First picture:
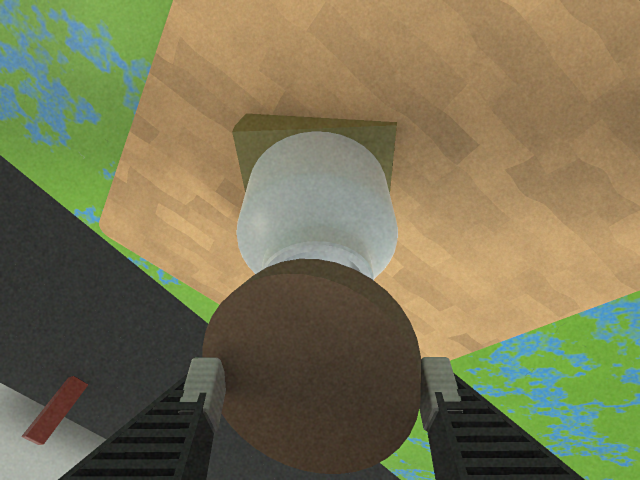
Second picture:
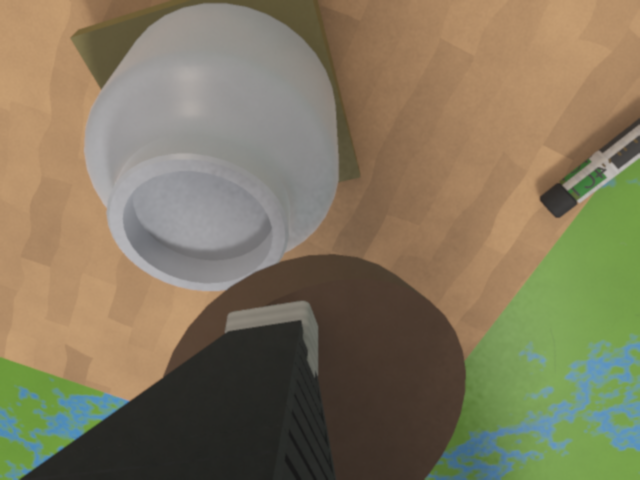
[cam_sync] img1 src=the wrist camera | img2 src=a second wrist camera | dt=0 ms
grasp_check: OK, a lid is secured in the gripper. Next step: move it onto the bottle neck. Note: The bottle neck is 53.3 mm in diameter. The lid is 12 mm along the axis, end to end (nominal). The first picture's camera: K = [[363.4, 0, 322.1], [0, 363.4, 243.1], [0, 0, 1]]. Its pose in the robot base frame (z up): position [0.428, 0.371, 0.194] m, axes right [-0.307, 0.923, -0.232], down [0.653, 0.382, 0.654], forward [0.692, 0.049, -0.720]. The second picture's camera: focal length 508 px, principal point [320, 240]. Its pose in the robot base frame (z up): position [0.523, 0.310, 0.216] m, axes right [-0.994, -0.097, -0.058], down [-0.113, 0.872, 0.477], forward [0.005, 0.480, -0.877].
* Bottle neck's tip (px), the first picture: [317, 285]
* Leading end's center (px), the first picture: [316, 354]
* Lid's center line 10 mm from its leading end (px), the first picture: [306, 375]
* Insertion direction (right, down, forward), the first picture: [0.00, -0.67, 0.75]
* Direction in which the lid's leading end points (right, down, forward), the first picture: [0.25, -0.26, 0.93]
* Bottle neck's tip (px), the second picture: [198, 232]
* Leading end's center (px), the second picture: [308, 388]
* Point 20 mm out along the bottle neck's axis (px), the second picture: [185, 281]
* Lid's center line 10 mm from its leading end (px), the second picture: [326, 419]
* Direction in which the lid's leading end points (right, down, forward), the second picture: [-0.36, -0.32, 0.88]
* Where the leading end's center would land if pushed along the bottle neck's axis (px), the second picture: [310, 213]
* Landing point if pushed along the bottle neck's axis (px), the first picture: [317, 229]
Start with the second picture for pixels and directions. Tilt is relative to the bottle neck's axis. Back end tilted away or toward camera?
toward
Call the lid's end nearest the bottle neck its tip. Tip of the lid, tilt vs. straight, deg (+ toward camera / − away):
-25°
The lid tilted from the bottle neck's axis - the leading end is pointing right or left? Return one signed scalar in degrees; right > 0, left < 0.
-16
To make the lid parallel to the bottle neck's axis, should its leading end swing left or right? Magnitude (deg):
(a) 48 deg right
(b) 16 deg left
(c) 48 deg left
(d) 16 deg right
d
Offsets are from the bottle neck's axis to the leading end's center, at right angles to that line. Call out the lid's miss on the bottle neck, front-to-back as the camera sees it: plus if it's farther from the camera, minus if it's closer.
-13.6 mm
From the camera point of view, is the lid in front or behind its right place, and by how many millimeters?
In front, 13.6 mm
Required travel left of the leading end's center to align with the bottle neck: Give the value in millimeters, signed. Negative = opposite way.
31.1
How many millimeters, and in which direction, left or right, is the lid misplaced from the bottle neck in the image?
31.1 mm, right
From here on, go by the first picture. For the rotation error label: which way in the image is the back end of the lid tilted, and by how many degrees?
Left, 15°
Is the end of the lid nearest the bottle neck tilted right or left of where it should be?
right
